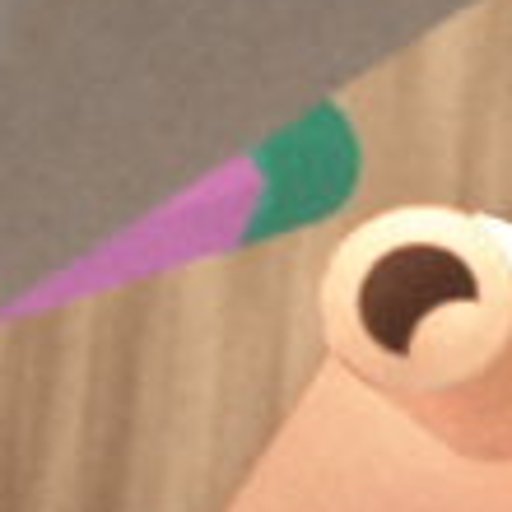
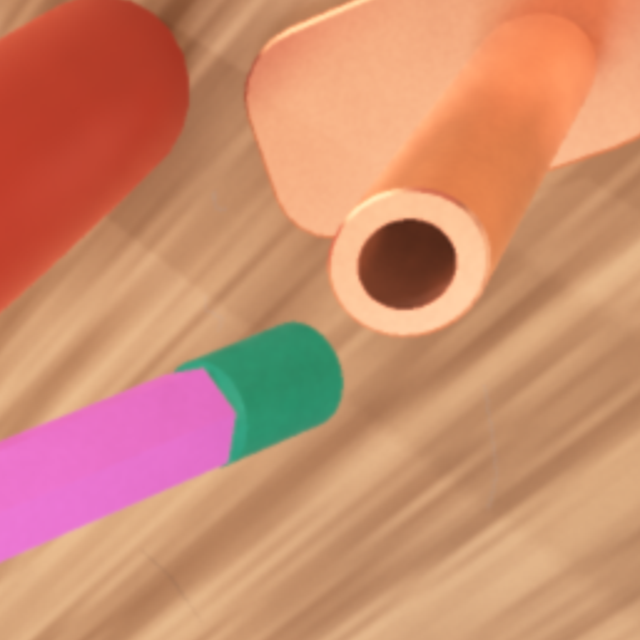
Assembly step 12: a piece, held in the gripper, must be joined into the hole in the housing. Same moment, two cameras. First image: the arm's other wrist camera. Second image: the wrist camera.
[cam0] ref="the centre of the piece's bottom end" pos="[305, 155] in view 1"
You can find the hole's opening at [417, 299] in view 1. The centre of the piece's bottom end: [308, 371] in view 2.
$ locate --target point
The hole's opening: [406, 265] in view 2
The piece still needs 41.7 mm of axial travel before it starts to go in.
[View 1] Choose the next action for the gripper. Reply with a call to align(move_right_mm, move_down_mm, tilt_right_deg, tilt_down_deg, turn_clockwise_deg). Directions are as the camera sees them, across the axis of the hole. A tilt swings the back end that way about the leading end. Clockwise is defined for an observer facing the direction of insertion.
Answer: align(2.7, 4.2, 23, -17, 0)
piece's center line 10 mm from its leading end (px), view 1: [222, 178]
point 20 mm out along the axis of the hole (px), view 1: [387, 263]
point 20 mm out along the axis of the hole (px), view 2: [360, 334]
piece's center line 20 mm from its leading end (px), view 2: [126, 447]
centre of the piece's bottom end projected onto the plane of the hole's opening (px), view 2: [413, 217]
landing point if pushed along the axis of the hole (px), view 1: [383, 250]
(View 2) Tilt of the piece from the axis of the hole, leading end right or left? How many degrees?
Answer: 28 deg right
